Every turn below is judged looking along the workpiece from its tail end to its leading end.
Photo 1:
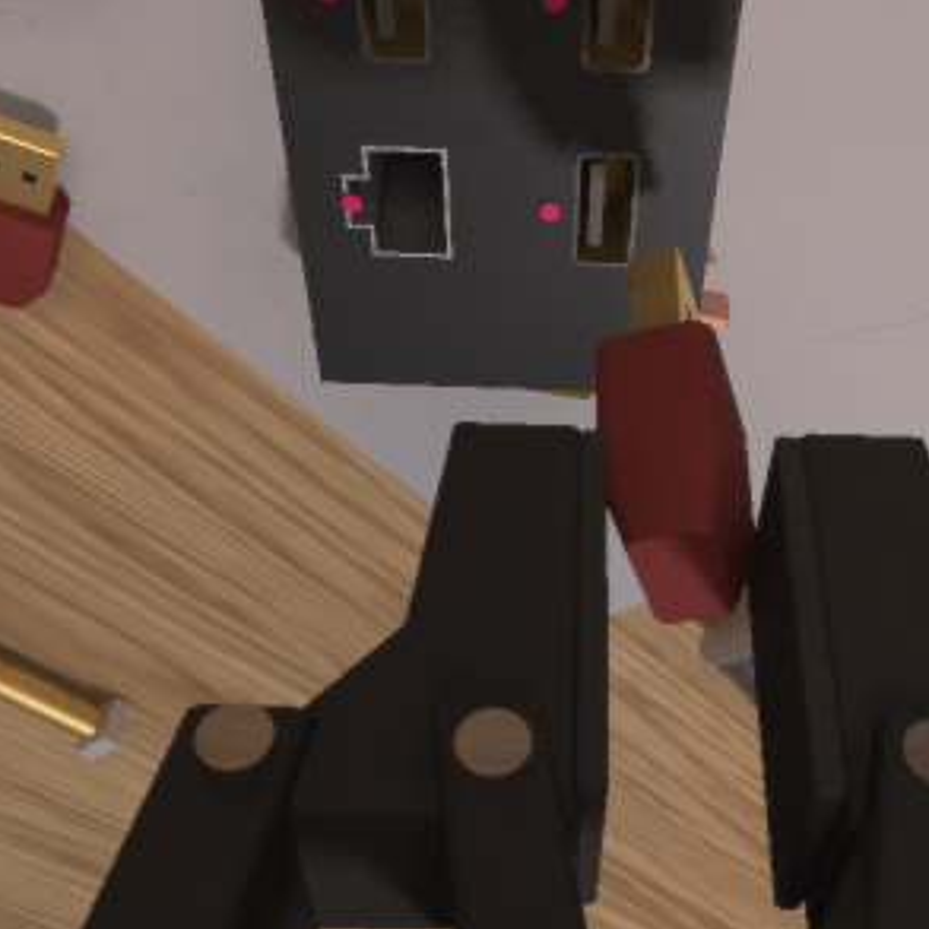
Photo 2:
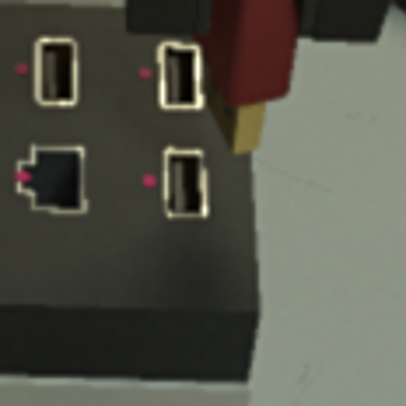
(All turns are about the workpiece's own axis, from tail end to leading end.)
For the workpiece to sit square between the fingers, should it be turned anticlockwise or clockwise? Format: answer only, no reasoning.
Clockwise

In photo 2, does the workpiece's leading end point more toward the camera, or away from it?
Away
